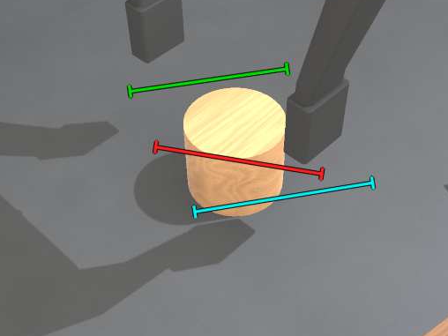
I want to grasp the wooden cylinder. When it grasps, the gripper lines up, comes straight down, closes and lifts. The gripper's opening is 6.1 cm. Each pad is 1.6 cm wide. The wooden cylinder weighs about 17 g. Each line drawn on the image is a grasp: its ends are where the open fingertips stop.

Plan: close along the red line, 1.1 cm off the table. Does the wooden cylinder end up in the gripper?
Yes.
